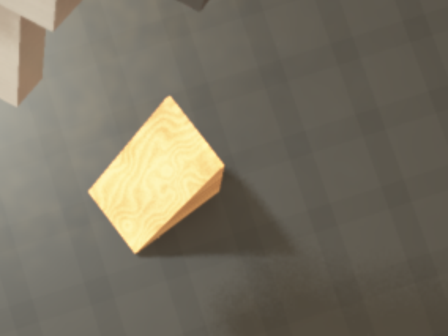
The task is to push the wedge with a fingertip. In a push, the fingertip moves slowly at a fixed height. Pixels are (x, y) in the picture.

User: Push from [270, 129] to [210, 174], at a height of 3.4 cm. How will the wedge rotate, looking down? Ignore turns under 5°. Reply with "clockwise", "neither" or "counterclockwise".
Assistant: clockwise
